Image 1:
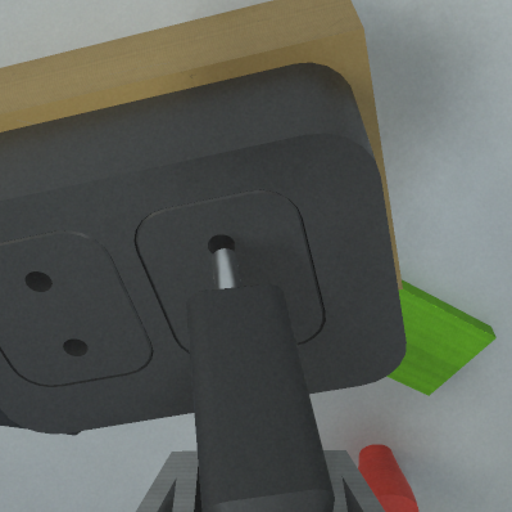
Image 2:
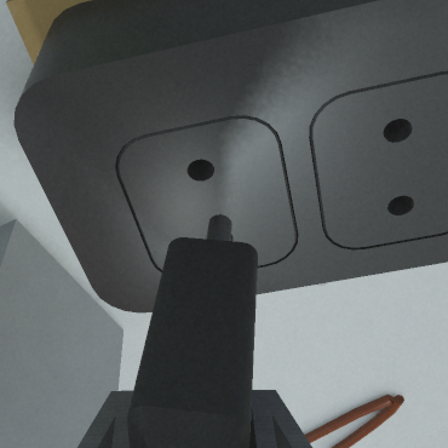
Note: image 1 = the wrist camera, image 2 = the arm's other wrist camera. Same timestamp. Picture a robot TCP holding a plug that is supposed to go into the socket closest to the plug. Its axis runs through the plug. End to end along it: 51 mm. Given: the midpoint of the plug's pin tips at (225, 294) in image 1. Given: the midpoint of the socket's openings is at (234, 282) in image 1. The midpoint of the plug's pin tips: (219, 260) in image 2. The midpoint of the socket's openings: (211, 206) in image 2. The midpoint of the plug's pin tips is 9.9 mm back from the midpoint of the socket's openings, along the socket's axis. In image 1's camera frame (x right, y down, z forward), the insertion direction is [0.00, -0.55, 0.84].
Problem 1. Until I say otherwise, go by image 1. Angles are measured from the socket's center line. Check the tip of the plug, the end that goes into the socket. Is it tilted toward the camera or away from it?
Toward the camera
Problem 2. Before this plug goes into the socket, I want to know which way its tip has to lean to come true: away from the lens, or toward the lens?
Away from the lens
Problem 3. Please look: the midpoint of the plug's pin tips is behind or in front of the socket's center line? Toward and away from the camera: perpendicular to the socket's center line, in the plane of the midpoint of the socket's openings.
In front
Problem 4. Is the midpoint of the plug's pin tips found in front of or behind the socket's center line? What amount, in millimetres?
In front, 5.5 mm
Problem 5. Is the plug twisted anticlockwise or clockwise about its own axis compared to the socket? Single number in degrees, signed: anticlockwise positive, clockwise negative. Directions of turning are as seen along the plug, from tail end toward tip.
-13
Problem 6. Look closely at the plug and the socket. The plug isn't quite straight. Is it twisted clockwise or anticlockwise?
clockwise
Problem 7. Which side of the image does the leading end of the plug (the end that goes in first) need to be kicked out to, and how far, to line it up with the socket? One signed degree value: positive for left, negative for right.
-8°
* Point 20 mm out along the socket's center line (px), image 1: (231, 358)
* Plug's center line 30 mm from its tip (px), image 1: (247, 445)
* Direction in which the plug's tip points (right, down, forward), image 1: [-0.14, -0.61, 0.78]
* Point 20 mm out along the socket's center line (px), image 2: (216, 280)
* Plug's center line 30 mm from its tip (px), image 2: (202, 390)
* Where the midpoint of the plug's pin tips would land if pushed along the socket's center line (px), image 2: (216, 226)
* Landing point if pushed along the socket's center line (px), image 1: (227, 260)
